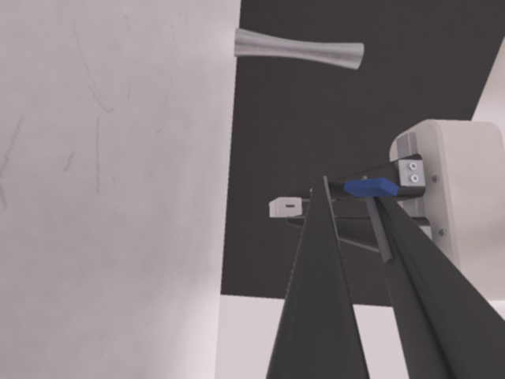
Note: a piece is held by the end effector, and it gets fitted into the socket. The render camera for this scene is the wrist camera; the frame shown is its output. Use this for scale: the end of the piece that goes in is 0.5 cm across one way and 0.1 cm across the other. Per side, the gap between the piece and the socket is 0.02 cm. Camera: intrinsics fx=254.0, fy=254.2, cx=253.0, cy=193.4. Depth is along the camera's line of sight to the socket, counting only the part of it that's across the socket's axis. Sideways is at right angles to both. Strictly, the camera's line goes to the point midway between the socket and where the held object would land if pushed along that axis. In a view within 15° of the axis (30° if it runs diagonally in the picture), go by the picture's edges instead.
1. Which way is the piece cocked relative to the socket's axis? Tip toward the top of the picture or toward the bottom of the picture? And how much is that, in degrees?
up, 12 degrees

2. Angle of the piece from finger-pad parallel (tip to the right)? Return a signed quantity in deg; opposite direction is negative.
-27

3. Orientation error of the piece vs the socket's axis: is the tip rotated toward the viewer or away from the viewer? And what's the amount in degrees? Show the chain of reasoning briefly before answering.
If it were straight, the piece would be seen about 25° from end-on
It's seen about 38° from end-on
Its back end leans 38 - 25 = 13° away from the viewer, so its tip points toward the viewer
Answer: toward, 13 degrees

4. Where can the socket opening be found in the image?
(290, 205)

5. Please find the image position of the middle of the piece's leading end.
(311, 191)

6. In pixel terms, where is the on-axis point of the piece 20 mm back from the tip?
(342, 189)

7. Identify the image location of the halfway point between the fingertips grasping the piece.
(343, 178)

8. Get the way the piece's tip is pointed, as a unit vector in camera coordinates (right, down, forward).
[-0.42, 0.03, 0.91]

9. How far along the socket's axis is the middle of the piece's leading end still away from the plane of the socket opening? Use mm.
33.5 mm

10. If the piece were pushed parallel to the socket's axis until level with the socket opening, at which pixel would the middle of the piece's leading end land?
(289, 201)

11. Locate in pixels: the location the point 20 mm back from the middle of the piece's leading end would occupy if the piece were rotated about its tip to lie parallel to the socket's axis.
(331, 183)

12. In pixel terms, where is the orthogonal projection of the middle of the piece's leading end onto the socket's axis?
(312, 197)
